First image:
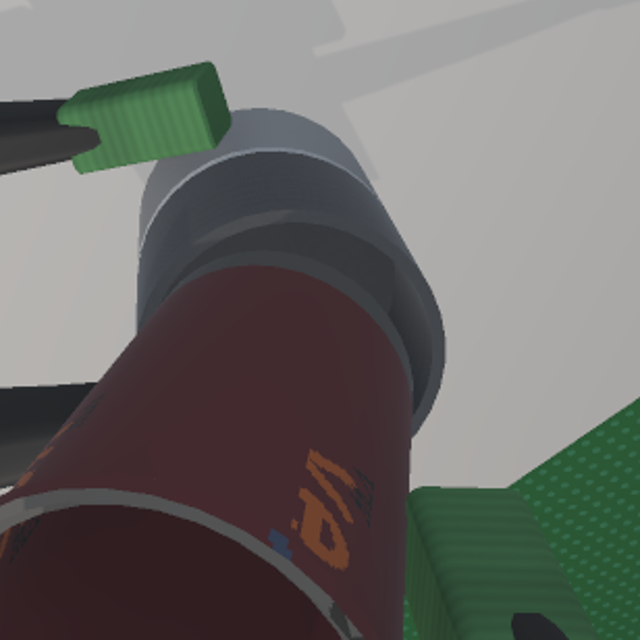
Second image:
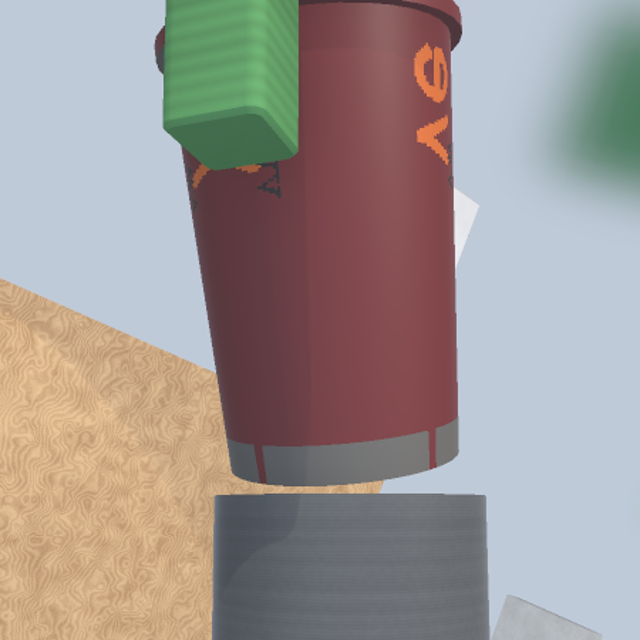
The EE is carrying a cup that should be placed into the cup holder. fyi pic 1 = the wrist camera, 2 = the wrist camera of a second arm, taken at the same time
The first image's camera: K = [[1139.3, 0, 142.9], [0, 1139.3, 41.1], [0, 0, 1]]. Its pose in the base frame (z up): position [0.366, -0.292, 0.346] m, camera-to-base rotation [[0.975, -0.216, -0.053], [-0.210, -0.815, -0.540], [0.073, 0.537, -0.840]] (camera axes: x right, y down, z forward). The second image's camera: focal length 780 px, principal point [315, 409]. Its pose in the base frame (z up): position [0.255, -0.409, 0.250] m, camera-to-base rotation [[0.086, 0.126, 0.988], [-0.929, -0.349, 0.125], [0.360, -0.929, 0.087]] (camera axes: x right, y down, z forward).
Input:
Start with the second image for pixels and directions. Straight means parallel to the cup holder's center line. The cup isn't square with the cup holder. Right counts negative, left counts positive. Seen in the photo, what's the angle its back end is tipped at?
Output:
5°
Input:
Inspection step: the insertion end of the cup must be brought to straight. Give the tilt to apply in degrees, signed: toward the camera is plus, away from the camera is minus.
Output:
16°
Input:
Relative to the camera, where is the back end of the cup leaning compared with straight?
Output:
Toward the camera
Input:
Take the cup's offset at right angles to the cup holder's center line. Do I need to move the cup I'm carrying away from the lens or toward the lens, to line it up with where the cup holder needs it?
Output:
I need to move it away from the lens.
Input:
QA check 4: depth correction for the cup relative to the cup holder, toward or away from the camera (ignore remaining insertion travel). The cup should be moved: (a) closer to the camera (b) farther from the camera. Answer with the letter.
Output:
b
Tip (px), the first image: [275, 377]
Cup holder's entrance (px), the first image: [290, 356]
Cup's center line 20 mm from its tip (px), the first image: [241, 468]
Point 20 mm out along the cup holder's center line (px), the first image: [312, 445]
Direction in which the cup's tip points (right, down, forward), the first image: [0.29, -0.19, 0.94]
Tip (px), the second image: [344, 457]
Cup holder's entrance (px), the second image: [349, 495]
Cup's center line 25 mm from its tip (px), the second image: [328, 279]
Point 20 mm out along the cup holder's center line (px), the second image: [348, 358]
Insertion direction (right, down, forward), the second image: [0.00, 0.99, -0.13]
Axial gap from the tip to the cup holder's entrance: 5.4 mm
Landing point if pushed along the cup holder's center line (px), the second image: [344, 495]
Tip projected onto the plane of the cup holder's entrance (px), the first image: [271, 356]
